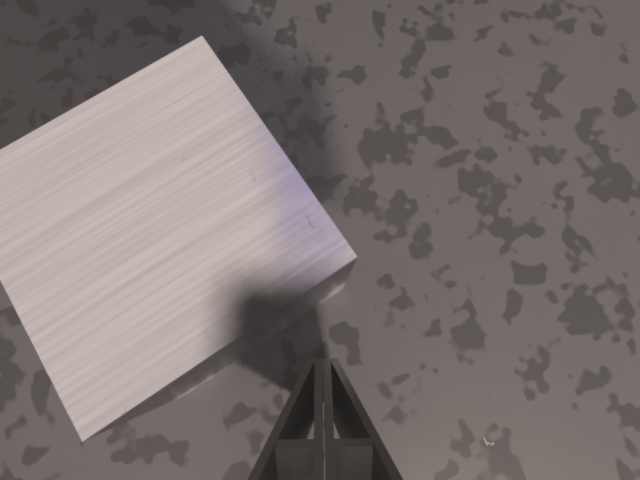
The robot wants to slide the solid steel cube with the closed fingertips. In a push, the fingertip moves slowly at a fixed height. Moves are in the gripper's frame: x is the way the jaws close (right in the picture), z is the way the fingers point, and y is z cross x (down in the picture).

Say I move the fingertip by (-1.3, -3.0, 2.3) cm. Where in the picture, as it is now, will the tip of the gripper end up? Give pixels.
(269, 236)

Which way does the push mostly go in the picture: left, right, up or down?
up

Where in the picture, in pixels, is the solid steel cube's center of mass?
(193, 246)

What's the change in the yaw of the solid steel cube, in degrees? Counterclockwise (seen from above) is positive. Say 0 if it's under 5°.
29
